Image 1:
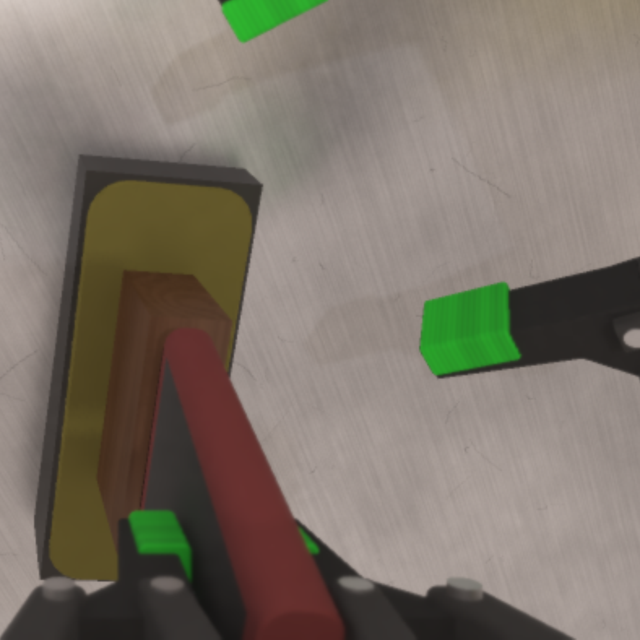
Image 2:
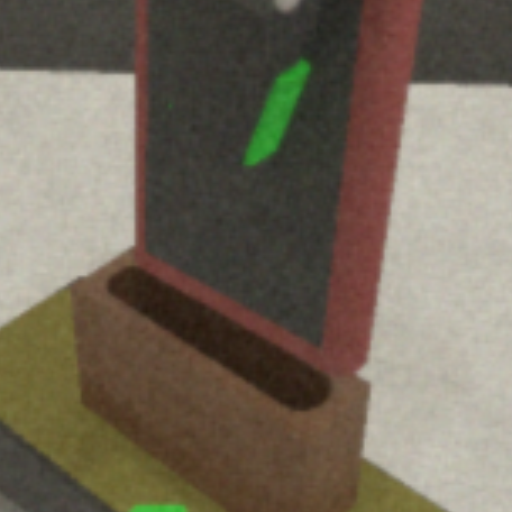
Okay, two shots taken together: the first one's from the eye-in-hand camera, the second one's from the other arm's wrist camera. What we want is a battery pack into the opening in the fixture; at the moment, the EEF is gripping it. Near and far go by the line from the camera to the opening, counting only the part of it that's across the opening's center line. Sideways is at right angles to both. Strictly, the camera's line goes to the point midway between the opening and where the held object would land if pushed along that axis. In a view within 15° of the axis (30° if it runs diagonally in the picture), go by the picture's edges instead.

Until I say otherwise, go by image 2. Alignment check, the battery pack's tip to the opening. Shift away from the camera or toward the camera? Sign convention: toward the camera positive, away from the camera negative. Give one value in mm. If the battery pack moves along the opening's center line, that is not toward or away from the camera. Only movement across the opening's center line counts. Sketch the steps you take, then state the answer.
Image 2: tip at x=245, y=306, opening at x=213, y=332
Image 1: tip at x=174, y=437, opening at x=172, y=442
Let g be the gap along the axis, d the offset away from image 2's camera, and s the offset to the right in image 2
s ≈ 6.3 mm
In image 2 it looks 5.2 mm out along the axis: 0.72 g + 0.69 d - 0.01 s = 5.2
In image 1 it looks 0.7 mm across the axis (right is positive): -0.98 d - 0.18 s = 0.7
Solving: g = 9.1 mm, d = -1.9 mm
So: -1.9

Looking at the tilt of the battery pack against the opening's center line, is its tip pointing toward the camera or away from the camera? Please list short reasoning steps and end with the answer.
If it were straight, the battery pack would be seen about 48° from end-on
It's seen about 53° from end-on
Its tail end leans 53 - 48 = 5° away from the camera, so its tip points toward the camera
So: Toward

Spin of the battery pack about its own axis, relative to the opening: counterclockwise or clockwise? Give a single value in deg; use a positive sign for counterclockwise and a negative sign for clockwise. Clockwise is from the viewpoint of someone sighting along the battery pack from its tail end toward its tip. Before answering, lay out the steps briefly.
Across its tip, its midline runs from x=146, y=251 to x=358, y=369
Matched to the opening, that would run from x=147, y=251 to x=357, y=369
So it's rolled about 0°
So: 0

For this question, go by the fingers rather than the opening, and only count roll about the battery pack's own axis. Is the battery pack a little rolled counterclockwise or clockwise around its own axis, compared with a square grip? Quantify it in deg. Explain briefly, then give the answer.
Across its tip, its midline runs from x=146, y=251 to x=358, y=369
Square in the fingers, that would run from x=138, y=256 to x=365, y=362
So it's rolled about 5° clockwise
So: 5° clockwise

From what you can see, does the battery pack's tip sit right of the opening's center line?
Yes

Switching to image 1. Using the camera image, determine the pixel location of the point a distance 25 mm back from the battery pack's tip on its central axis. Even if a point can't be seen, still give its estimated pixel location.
x=191, y=499

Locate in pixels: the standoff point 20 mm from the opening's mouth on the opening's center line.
x=193, y=486

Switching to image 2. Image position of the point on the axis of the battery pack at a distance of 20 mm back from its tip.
x=250, y=221

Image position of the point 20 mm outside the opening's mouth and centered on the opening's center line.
x=213, y=257

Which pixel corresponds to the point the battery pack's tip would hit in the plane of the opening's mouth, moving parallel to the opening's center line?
x=244, y=339

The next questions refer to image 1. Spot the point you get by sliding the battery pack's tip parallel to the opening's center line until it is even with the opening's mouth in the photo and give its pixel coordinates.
x=165, y=419
